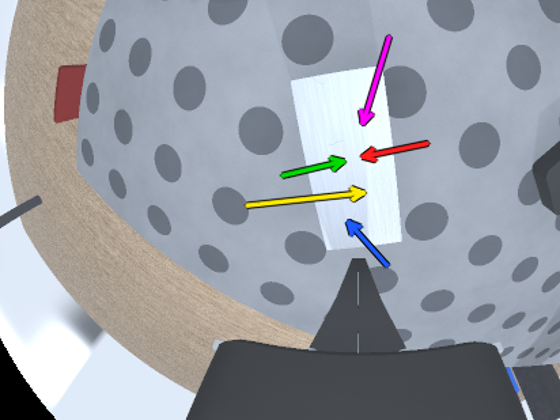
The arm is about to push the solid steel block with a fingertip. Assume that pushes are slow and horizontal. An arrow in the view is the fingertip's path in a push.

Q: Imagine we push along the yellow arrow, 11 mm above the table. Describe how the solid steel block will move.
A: It slides, and turns counterclockwise by about 30° (seen from above).
